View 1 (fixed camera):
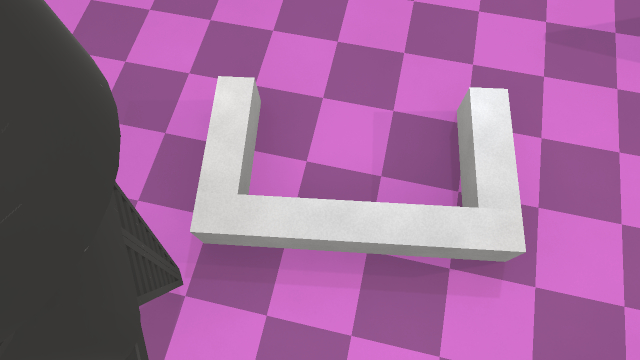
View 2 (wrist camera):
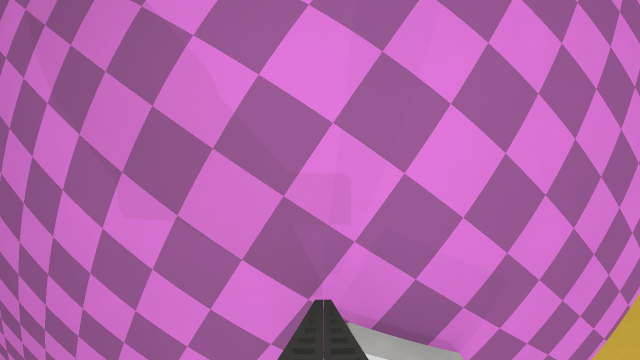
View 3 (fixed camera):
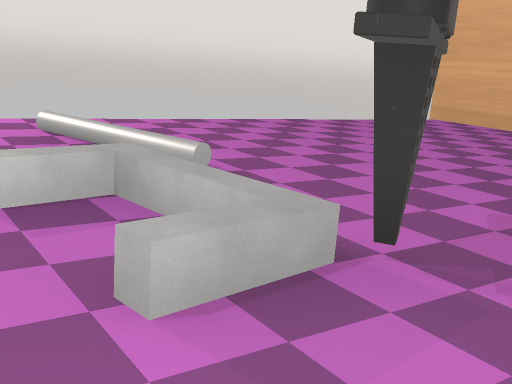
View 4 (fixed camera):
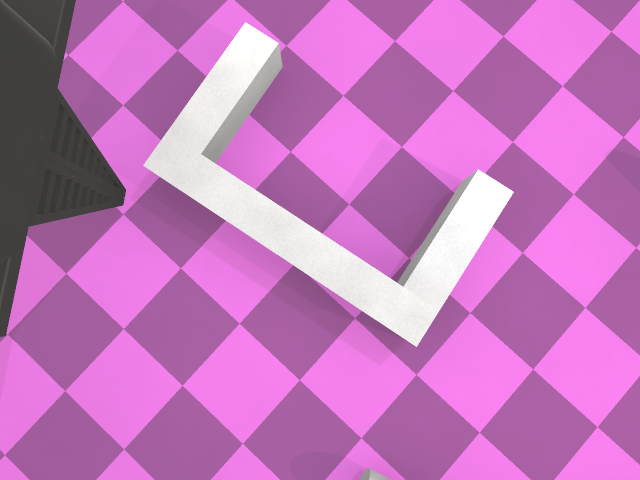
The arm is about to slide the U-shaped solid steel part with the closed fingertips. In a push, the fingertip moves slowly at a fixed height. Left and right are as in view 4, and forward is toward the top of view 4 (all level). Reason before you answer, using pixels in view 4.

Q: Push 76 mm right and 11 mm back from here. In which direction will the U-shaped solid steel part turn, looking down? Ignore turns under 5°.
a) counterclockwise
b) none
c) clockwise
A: Center of mass: (312, 206)
Path: (116, 196) to (274, 218)
Looking along the push, its line passes 8 mm right of the center of mass.
The fingertip meets that side 65° from head-on, so it slides along it, and the force ends up left of the center of mass.
That turns it clockwise.
Answer: c
